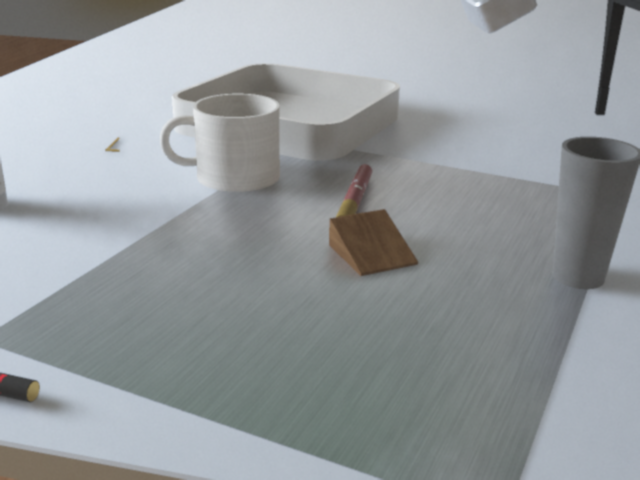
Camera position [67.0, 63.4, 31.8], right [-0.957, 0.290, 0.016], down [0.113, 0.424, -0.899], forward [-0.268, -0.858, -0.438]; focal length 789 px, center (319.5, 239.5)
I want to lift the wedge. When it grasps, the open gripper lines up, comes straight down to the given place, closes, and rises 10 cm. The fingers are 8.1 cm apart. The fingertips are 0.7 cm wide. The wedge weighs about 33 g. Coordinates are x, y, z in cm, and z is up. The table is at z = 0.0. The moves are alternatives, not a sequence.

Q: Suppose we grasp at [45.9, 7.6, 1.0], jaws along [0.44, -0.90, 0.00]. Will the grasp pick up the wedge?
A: No

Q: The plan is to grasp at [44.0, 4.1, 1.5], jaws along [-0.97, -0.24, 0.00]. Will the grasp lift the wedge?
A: Yes.
